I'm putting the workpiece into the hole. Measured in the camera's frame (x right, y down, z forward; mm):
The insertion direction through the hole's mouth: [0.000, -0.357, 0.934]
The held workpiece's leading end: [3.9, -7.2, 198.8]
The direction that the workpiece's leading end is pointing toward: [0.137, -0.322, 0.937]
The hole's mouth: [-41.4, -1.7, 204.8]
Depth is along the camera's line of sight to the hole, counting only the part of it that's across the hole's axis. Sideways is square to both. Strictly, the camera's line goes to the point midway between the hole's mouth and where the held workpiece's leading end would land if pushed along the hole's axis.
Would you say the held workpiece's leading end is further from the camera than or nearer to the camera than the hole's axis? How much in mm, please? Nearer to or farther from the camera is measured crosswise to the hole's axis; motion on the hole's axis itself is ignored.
nearer, 19.1 mm
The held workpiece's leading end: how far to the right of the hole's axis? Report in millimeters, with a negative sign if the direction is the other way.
41.8
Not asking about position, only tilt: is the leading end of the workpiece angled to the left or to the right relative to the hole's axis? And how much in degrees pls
right, 8°
